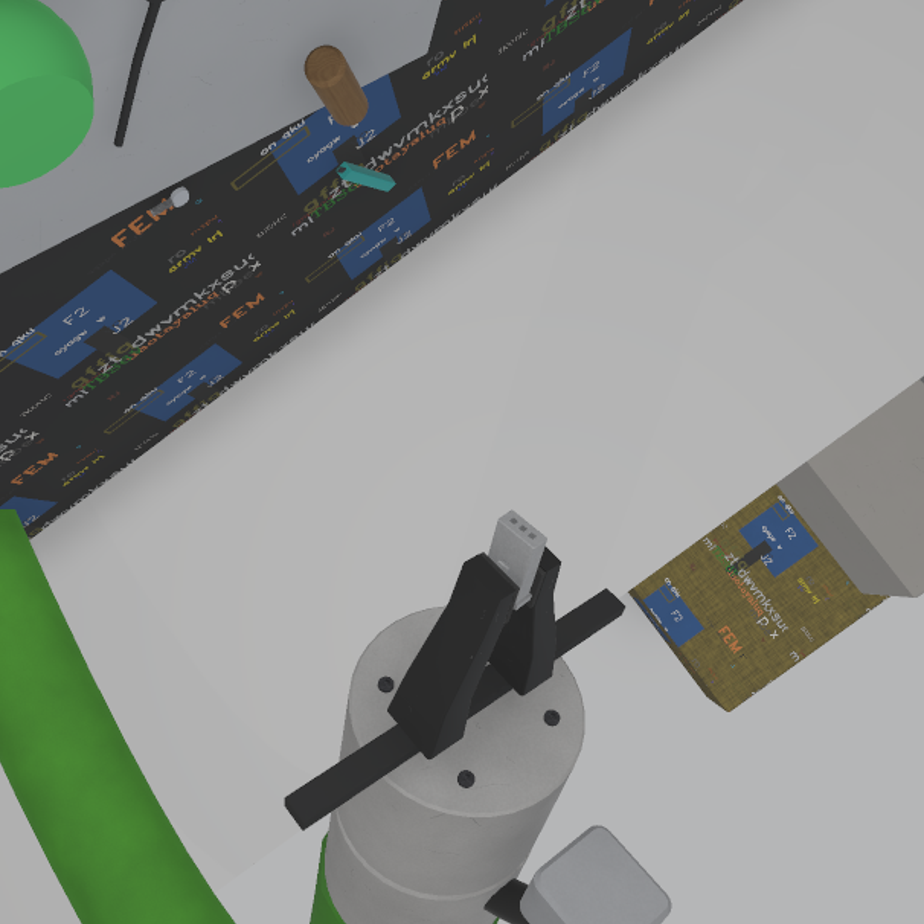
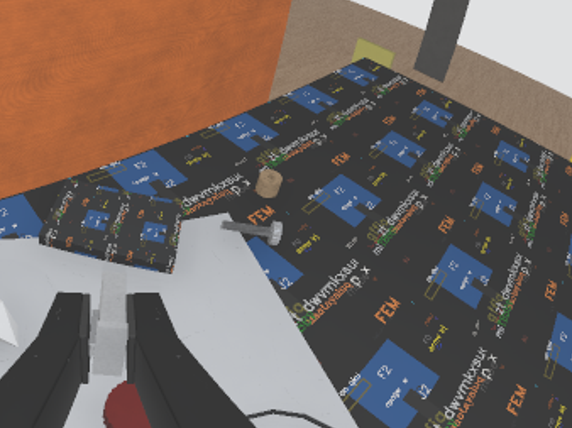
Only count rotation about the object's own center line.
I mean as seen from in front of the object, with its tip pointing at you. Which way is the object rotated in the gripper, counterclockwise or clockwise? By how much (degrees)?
5° counterclockwise
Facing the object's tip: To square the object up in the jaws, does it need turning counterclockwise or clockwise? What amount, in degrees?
5° clockwise
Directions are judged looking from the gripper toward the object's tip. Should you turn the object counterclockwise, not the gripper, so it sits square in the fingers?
yes
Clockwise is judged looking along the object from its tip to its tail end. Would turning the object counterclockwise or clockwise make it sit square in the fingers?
clockwise
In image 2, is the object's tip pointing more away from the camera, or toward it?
away
